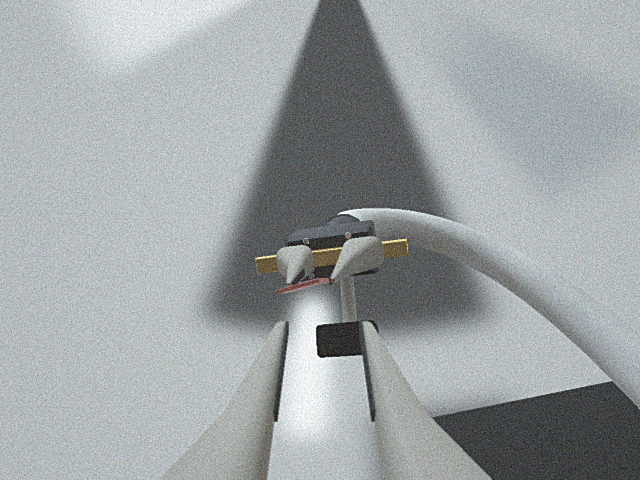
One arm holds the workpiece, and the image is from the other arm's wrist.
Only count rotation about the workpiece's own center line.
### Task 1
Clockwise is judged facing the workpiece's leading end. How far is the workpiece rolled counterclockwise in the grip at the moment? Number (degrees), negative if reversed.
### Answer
9
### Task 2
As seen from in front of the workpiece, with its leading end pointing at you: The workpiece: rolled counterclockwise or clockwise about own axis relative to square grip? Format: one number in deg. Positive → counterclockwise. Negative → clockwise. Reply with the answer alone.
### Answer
9
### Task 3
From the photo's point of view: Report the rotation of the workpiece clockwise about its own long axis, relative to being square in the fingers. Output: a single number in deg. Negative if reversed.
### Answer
-9
